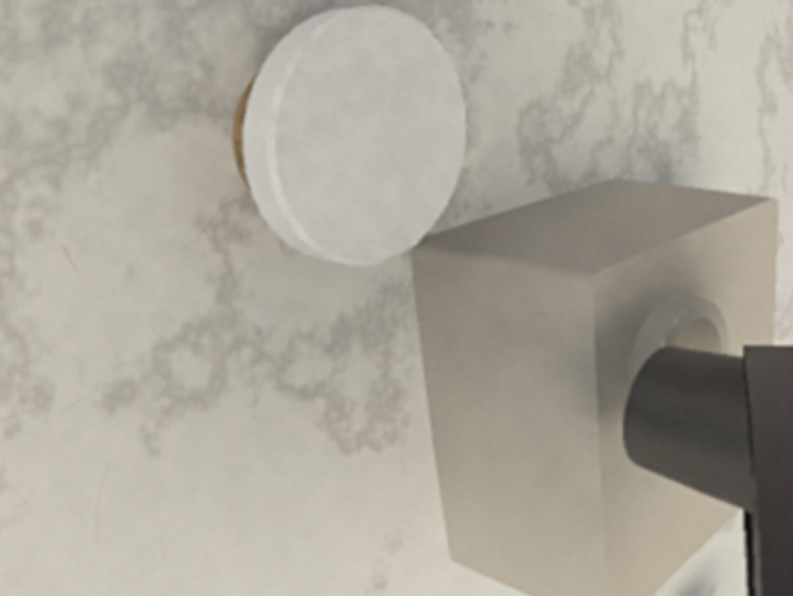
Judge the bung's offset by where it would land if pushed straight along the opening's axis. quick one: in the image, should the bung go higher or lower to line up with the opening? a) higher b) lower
a

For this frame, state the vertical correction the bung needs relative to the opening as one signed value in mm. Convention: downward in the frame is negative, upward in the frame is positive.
+7.6 mm

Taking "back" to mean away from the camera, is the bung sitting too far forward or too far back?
too far forward

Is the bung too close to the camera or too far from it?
Too close

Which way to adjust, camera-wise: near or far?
Far.
